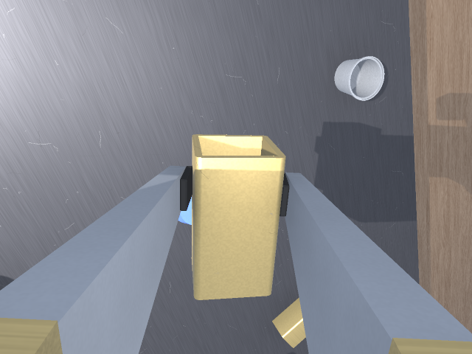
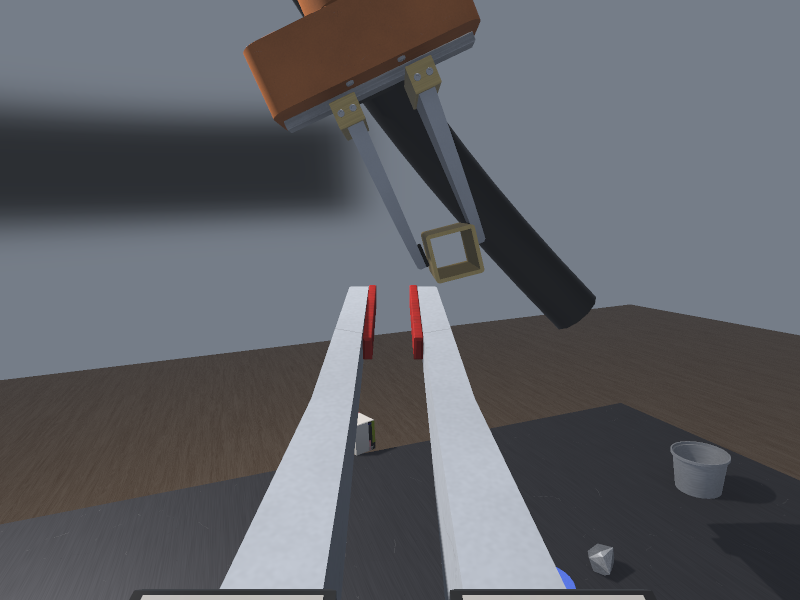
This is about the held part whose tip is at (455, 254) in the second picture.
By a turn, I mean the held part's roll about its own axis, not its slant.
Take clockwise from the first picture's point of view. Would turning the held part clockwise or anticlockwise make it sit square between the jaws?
clockwise
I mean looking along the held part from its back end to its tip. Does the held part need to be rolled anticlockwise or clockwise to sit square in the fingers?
clockwise
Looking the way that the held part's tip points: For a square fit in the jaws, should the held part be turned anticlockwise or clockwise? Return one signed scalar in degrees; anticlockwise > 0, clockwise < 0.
-9.5
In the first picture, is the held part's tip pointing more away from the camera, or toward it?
away
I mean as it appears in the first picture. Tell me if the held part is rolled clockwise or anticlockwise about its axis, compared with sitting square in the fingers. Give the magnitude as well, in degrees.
9.5° anticlockwise
